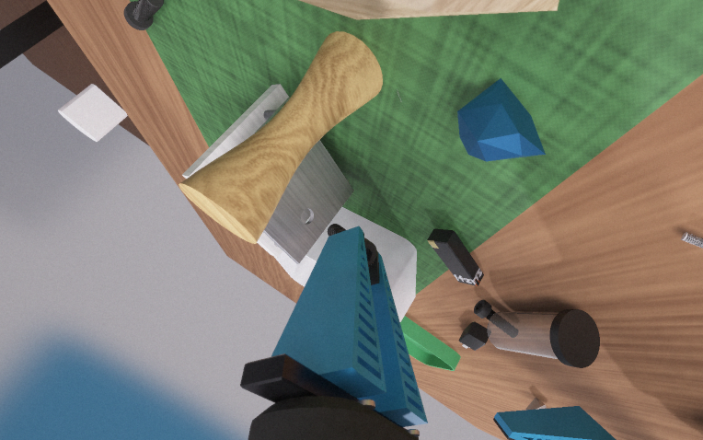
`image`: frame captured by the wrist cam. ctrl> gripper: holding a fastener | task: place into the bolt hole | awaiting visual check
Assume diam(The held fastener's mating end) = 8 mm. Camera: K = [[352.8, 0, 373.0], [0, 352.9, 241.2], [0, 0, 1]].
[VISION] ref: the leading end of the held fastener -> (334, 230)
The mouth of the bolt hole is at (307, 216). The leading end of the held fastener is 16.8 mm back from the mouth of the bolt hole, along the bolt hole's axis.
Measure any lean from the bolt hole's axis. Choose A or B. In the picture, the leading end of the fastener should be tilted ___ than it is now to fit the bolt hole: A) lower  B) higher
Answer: A

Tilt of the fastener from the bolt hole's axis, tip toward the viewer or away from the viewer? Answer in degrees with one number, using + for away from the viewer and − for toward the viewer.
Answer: 18

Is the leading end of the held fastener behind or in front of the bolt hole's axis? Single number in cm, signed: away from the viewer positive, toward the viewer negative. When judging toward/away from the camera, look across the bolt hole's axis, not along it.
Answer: 0.56

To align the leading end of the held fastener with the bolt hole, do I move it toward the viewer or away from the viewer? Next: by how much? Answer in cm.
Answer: Toward, 0.56 cm

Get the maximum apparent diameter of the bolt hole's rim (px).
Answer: 16 px

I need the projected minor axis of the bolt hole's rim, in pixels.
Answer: 13 px

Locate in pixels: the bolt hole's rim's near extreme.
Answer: (301, 214)

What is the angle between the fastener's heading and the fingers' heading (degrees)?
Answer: 37 degrees

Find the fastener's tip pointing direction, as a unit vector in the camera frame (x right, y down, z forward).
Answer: [-0.45, -0.31, 0.83]

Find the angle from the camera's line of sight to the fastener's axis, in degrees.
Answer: 27 degrees

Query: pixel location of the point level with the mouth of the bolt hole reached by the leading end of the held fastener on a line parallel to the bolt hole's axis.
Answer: (313, 224)

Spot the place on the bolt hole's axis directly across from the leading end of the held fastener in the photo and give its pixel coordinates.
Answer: (328, 222)

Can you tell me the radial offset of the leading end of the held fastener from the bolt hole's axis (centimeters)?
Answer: 0.65 cm
